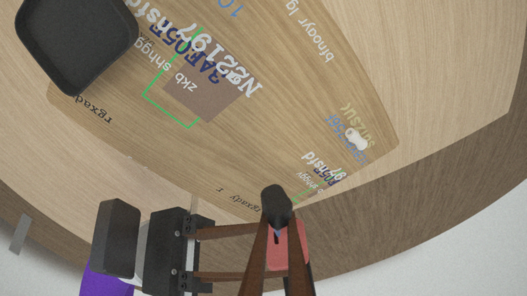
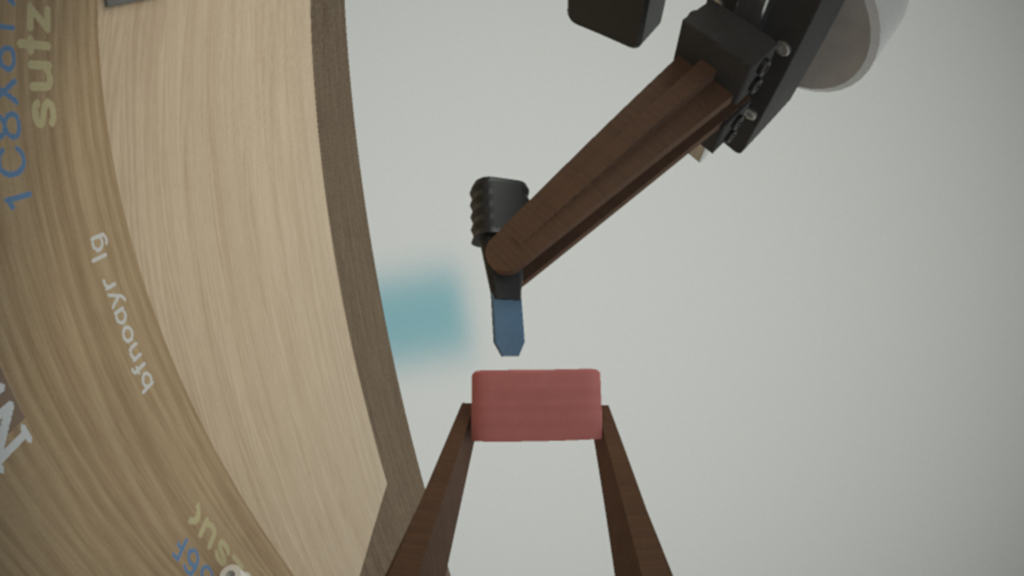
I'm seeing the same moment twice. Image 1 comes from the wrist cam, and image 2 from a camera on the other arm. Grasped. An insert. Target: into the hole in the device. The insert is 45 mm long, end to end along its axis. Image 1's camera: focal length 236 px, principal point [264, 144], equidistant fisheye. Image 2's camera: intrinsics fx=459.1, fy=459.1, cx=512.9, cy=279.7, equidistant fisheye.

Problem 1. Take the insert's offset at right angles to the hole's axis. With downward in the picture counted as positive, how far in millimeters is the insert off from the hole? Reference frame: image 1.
-2 mm
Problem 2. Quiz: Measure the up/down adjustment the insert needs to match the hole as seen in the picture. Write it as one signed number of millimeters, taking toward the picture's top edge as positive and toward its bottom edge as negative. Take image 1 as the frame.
-2 mm
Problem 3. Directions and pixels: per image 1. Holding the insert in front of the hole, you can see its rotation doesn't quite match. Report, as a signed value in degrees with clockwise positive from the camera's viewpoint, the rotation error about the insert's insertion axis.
-21 degrees
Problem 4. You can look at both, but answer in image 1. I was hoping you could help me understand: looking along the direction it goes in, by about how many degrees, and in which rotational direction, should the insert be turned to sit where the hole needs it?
21° clockwise
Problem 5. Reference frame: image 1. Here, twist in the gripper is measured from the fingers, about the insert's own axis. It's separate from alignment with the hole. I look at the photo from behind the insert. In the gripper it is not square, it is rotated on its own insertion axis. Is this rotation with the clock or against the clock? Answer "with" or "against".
against
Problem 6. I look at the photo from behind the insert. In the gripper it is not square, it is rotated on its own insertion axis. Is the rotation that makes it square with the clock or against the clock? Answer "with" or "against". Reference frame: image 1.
with
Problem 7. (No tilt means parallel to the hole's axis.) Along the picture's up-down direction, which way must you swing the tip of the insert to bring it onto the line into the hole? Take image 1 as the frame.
Upward
